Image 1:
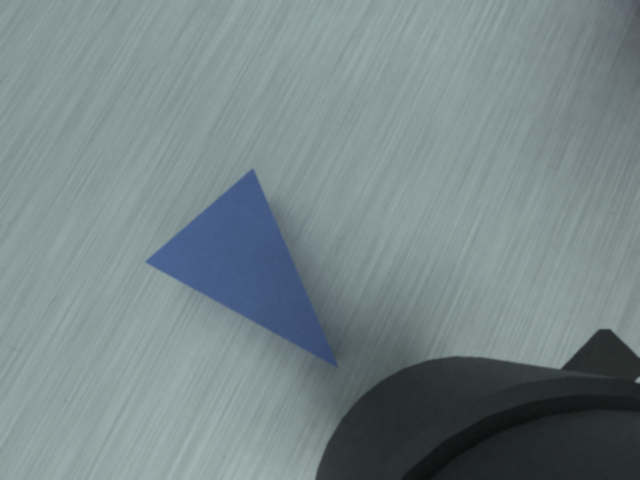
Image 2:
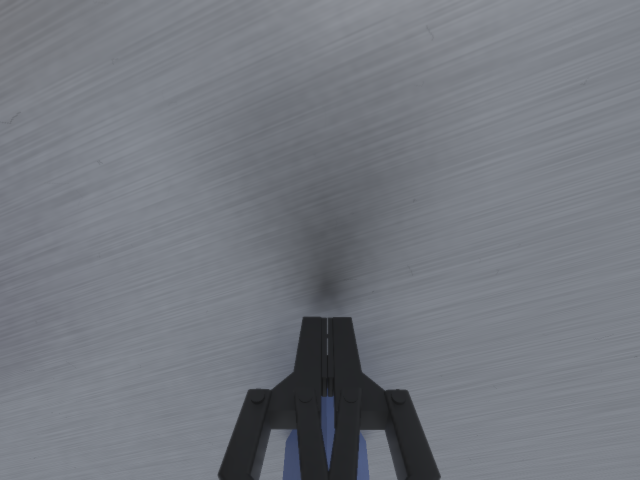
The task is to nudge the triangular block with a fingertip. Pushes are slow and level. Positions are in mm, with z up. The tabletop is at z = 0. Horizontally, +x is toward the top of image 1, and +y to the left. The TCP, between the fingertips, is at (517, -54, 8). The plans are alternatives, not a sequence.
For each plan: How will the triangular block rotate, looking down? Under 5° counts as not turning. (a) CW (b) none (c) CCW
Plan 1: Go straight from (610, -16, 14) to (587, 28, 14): c
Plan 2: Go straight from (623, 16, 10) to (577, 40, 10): c
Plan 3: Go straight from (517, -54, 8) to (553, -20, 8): b
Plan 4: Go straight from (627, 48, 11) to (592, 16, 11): b
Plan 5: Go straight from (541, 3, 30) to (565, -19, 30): c
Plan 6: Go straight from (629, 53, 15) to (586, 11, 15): b
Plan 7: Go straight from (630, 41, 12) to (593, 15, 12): b
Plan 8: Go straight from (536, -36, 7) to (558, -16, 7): b
